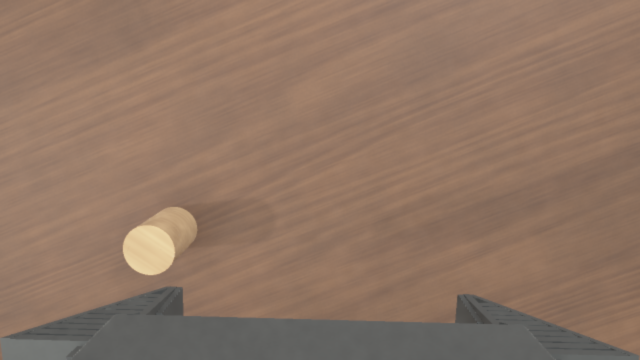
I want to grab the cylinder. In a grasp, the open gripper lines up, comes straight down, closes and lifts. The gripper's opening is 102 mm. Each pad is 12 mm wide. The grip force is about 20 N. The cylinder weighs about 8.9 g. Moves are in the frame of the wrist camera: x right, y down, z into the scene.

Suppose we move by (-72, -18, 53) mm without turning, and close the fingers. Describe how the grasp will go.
It's held firmly, and lifts cleanly.

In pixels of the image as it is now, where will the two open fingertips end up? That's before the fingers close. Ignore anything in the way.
(74, 236) and (277, 241)

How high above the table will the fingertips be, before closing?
14 mm
